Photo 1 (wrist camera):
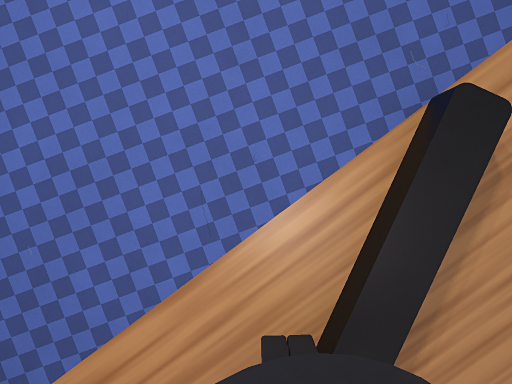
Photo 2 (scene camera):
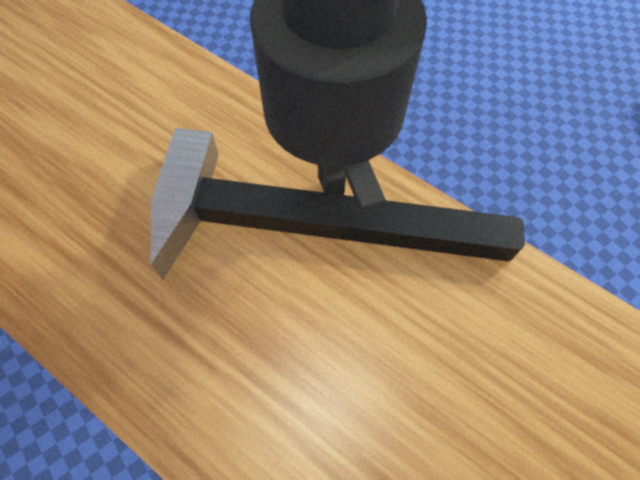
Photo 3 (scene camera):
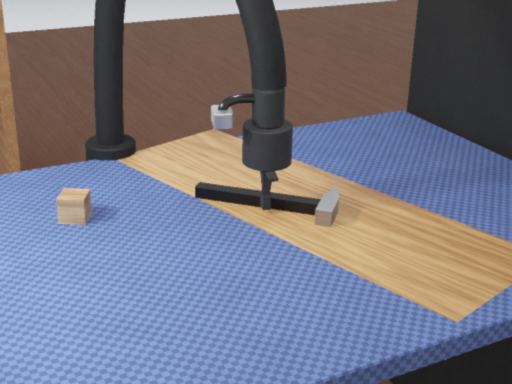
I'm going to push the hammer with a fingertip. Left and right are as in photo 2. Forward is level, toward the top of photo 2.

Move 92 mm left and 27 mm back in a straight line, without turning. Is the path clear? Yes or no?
No
